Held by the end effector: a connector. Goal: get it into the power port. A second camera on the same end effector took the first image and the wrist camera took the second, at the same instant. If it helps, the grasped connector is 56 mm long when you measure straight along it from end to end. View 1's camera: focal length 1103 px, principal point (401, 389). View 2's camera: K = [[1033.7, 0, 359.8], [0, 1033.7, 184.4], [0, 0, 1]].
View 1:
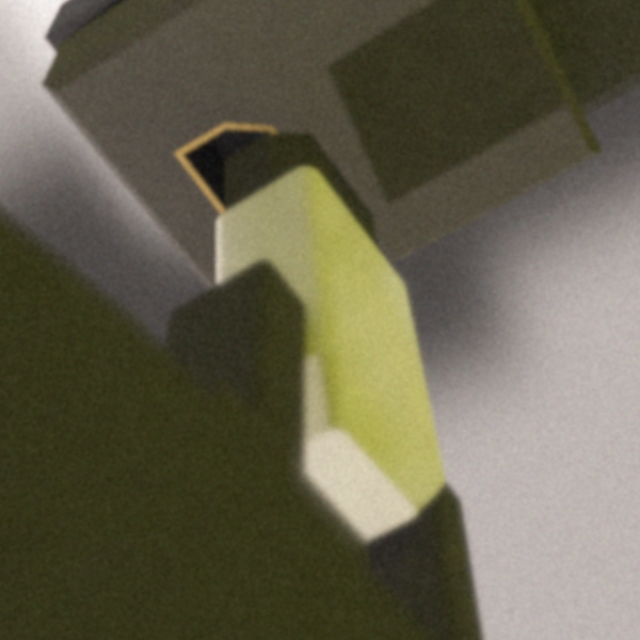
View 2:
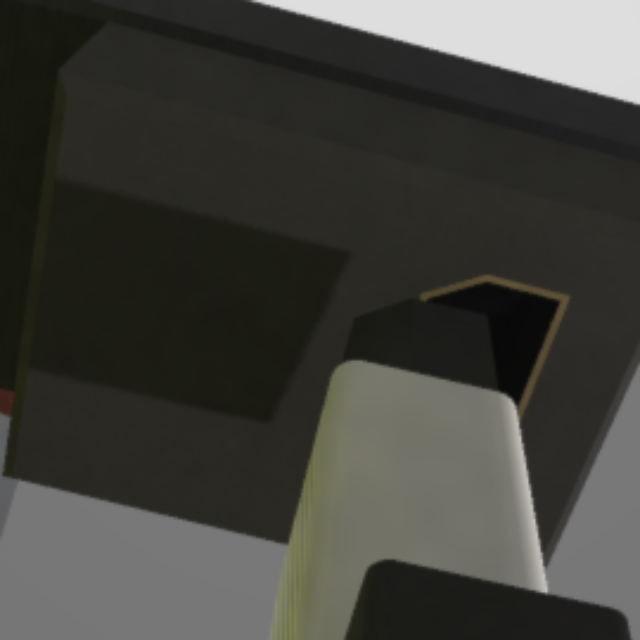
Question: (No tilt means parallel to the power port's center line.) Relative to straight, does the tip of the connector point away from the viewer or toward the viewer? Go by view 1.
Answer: toward
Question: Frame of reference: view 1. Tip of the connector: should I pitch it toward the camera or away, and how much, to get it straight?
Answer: Away, 4°
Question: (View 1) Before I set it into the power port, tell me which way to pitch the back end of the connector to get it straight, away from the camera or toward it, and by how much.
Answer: Toward the camera by 4°
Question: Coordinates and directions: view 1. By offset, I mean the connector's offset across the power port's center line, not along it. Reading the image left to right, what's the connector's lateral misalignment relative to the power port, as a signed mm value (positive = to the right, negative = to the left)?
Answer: +6 mm
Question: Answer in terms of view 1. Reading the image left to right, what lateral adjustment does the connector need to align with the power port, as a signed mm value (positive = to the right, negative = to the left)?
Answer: -6 mm
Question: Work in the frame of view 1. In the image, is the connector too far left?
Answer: No
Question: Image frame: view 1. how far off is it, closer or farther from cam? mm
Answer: closer, 4 mm
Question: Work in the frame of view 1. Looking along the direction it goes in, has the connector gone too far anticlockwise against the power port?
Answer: Yes
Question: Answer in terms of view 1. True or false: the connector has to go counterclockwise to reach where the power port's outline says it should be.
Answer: False.
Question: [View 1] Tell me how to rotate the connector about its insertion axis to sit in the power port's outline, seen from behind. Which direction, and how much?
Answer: Clockwise, 2 degrees
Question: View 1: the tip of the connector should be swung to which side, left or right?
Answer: right
